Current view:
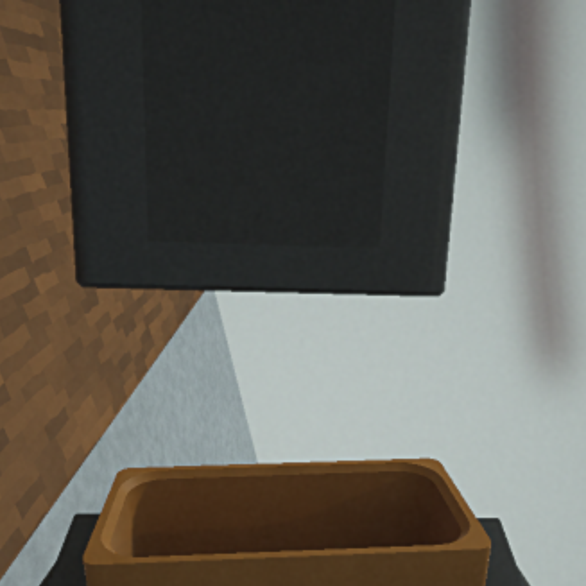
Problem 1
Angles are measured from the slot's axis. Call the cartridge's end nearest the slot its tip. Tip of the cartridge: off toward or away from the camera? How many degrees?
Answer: Toward, 8°
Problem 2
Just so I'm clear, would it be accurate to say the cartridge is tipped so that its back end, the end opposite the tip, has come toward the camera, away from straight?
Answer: No
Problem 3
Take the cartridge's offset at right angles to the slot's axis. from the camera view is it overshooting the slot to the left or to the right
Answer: to the left
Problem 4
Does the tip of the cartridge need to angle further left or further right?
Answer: Further right
